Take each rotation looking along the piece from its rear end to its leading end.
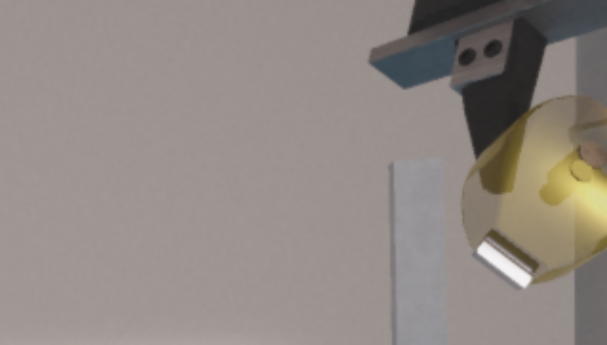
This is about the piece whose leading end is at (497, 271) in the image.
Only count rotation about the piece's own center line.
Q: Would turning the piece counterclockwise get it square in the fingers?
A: Yes
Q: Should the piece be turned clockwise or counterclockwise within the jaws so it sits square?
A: Counterclockwise
